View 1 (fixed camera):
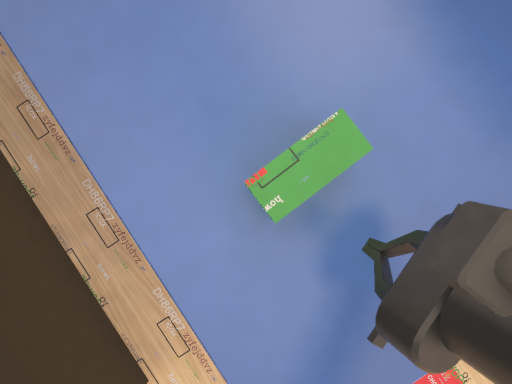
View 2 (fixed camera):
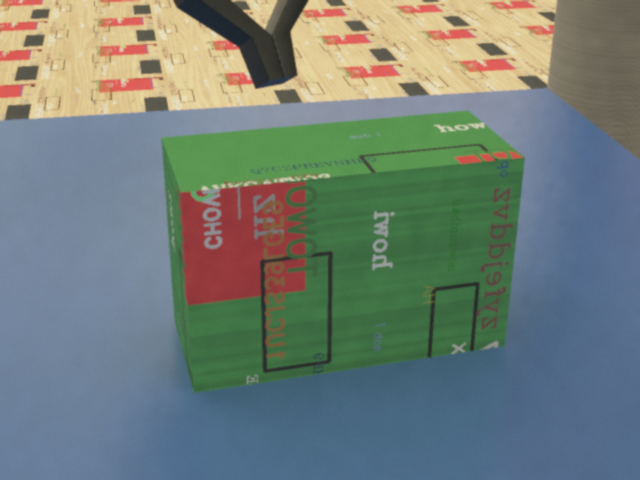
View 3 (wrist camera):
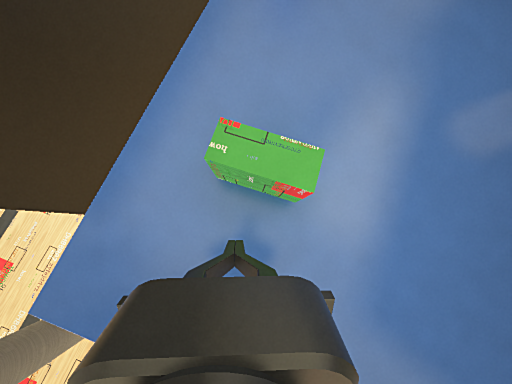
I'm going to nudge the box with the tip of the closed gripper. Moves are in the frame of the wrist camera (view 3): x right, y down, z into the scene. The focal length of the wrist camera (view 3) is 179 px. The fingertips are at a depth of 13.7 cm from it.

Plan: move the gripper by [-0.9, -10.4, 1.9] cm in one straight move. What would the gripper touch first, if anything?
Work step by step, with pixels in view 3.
Path of the gripper's tip: [235, 246] to [228, 121]
Height above the table: 5.4 cm to 5.4 cm
After 5.7 cm, a finger hits the box at [237, 169].
Answer: The box

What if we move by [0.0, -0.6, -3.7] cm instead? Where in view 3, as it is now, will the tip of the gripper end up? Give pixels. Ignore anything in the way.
[228, 255]

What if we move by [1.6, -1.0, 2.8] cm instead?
[256, 226]
